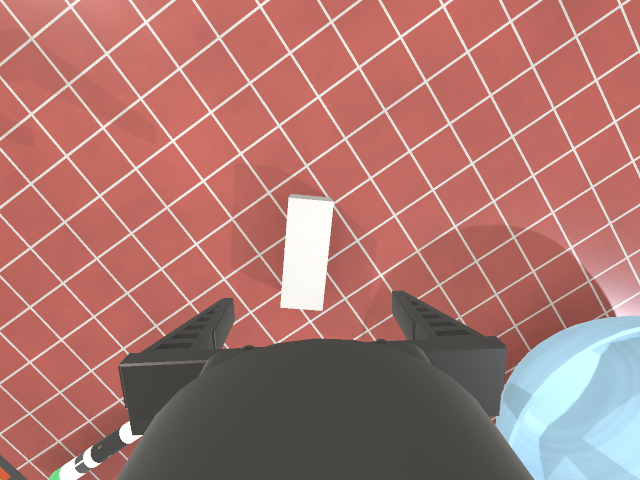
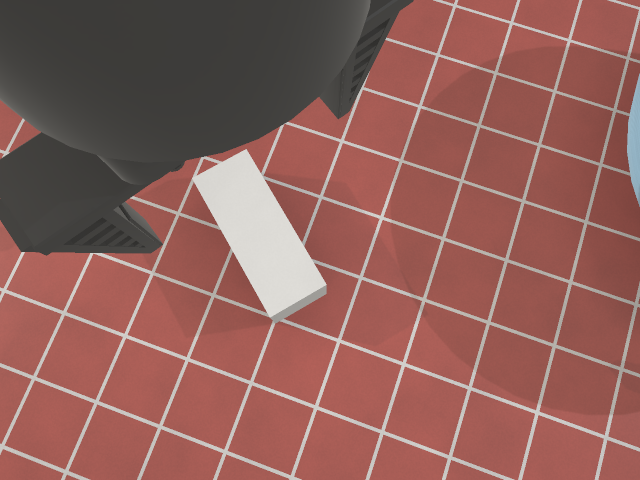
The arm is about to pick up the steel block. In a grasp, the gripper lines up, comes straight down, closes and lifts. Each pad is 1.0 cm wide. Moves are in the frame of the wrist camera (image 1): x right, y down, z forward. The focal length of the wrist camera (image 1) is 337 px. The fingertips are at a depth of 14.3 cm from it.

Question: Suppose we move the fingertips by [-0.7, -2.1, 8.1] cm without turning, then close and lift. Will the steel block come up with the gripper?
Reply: Yes.

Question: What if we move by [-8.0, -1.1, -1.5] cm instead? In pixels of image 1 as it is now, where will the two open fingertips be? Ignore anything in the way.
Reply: [13, 288] and [192, 281]

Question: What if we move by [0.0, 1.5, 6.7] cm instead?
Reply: [261, 310] and [369, 305]

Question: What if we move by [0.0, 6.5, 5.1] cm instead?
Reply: [256, 404] and [373, 398]

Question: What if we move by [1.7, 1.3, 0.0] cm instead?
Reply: [275, 338] and [432, 331]

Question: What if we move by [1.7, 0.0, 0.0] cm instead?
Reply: [275, 309] and [432, 302]

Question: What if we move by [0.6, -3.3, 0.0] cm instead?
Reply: [248, 231] and [405, 225]

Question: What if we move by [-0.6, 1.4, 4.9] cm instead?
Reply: [245, 316] and [363, 310]

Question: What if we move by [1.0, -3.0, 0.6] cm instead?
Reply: [259, 237] and [410, 231]
